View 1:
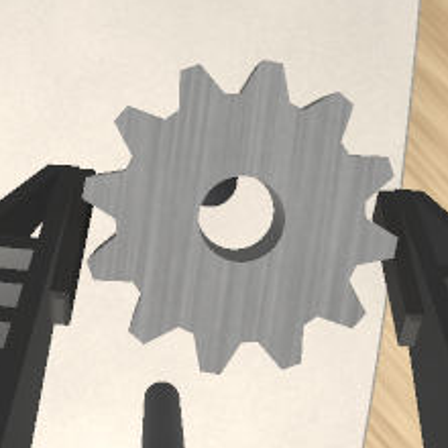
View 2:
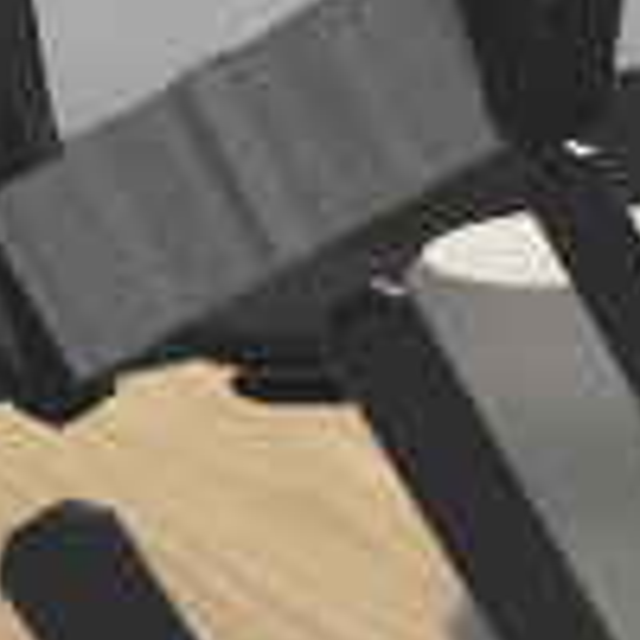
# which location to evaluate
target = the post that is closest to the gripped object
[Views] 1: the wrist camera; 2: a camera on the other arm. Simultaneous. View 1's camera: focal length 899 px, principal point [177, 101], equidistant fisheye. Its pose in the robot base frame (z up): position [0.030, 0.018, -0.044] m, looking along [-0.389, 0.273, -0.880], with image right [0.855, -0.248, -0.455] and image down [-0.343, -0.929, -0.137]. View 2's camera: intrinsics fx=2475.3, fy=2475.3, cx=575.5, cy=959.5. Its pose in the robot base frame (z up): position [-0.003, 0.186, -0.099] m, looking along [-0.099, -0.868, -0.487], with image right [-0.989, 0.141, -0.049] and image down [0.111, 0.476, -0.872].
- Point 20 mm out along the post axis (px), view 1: [223, 179]
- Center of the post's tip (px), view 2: [349, 293]
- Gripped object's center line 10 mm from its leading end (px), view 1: [241, 218]
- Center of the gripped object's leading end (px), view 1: [235, 210]
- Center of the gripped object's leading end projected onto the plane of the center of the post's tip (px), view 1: [232, 209]
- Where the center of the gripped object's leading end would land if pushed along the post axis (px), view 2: [331, 302]
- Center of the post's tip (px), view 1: [210, 179]
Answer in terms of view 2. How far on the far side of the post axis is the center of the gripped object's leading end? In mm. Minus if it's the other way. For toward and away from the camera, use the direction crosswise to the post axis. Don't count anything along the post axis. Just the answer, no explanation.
4.1
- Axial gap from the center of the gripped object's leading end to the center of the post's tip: 3.2 mm
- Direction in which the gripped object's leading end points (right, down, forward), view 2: [0.47, 0.84, 0.27]
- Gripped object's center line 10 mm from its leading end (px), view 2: [220, 103]
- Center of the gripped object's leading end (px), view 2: [303, 256]
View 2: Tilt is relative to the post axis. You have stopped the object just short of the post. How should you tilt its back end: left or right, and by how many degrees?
Left, 2°
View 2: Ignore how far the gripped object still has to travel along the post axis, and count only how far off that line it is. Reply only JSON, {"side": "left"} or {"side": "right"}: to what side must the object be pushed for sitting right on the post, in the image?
{"side": "right"}
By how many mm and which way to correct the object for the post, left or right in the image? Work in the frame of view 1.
2.5 mm left
